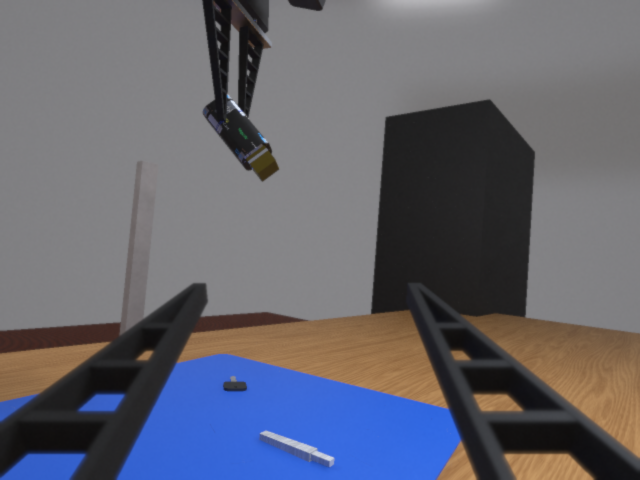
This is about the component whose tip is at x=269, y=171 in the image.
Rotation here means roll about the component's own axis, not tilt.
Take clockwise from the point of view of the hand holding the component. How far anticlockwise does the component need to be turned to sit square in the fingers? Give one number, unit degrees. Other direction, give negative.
-17
